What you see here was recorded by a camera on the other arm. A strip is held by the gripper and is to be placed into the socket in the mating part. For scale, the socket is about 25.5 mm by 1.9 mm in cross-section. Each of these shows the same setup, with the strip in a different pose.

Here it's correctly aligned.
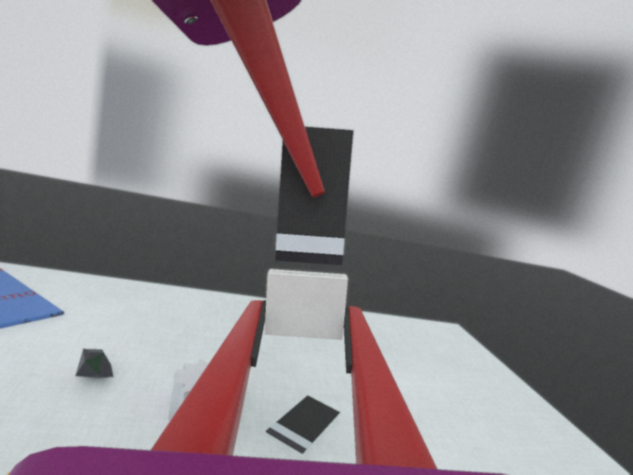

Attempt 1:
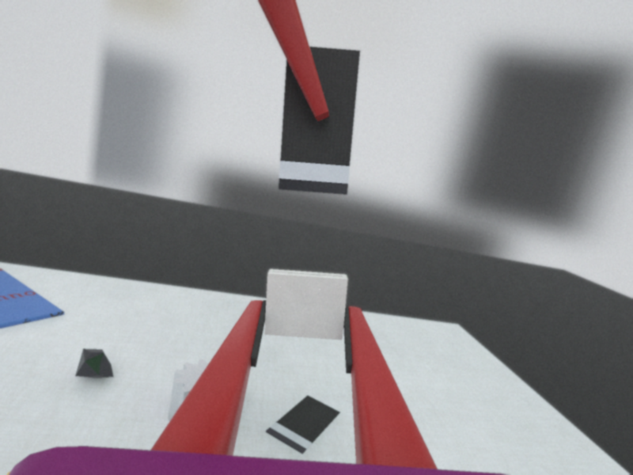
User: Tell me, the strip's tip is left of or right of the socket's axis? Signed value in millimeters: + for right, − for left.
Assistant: -0.4

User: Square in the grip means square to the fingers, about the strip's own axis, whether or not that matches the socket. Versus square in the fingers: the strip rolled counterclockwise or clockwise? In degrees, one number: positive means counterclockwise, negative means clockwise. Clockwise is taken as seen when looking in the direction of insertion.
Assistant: 3

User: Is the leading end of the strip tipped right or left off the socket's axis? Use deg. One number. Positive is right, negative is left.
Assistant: 0

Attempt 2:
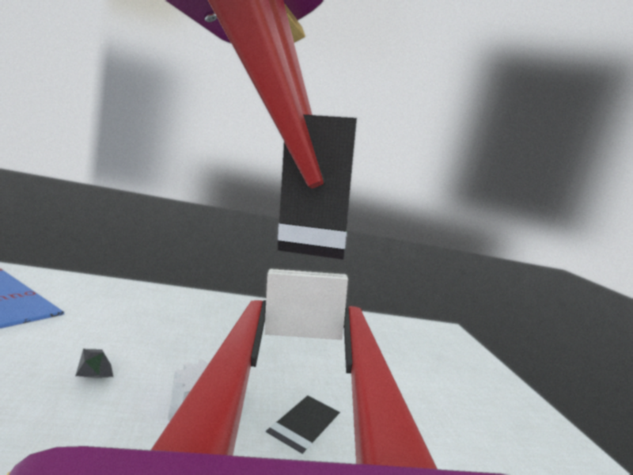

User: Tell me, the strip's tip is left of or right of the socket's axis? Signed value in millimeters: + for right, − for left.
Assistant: 0.3

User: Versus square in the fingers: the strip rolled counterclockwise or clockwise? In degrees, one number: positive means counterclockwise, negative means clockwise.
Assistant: 0

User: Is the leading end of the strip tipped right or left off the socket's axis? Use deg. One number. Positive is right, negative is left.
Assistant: 0

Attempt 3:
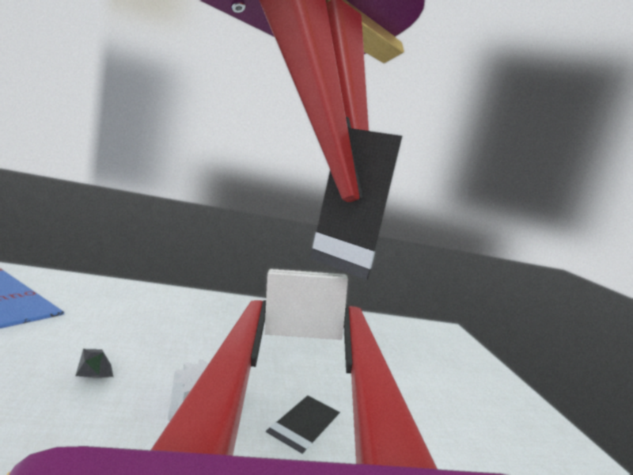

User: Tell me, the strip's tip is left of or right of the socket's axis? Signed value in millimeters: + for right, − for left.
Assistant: 10.7

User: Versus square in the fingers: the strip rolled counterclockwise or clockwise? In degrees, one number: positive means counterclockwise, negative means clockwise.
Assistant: 0

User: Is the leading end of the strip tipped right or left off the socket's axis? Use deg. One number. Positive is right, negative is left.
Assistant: -8

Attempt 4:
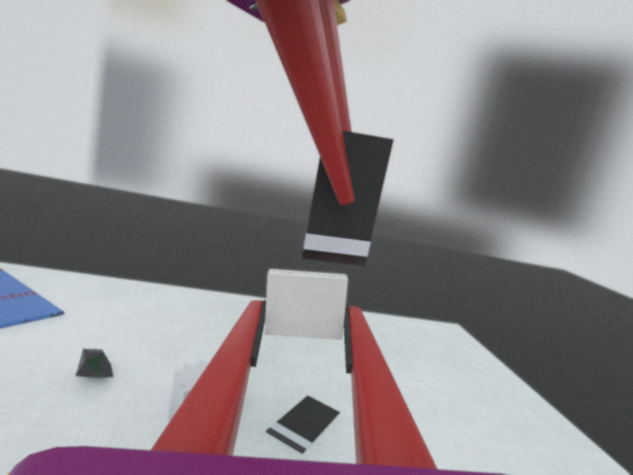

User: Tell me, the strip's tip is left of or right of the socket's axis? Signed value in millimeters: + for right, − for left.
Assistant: 9.3

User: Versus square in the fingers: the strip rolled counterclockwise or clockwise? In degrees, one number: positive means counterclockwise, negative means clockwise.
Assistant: 21

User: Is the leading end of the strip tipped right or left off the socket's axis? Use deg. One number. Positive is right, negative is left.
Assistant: -6

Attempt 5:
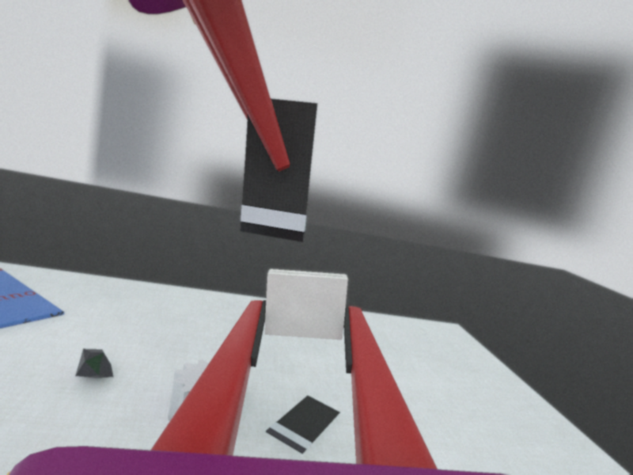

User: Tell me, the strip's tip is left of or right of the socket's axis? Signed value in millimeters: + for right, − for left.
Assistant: -14.4

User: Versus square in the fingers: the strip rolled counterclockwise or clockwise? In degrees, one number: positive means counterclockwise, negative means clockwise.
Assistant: -25

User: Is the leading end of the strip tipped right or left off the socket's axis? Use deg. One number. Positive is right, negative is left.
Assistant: -2

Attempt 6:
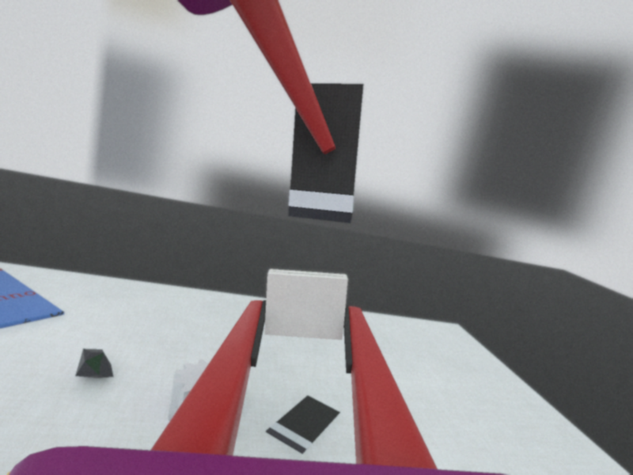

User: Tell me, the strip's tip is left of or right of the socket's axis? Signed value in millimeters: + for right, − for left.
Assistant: 2.7

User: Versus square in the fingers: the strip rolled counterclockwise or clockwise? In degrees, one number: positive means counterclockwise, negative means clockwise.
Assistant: -19

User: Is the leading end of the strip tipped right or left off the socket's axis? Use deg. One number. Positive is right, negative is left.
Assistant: 0

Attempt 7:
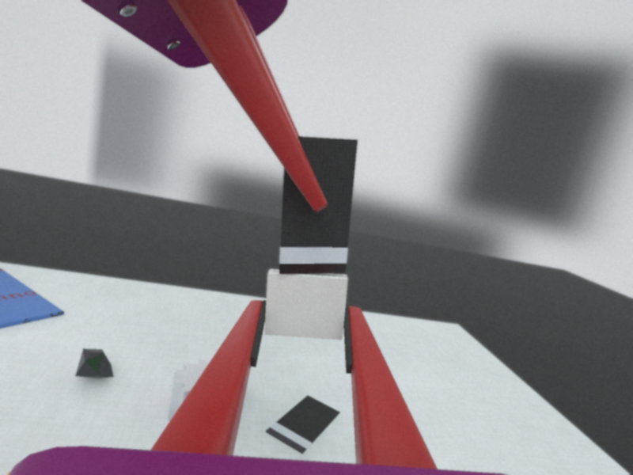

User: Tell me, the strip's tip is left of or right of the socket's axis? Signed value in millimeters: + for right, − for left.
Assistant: 1.7

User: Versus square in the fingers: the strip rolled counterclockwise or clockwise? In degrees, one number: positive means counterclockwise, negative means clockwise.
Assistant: 14

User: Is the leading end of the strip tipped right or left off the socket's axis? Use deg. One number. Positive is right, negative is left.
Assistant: 0
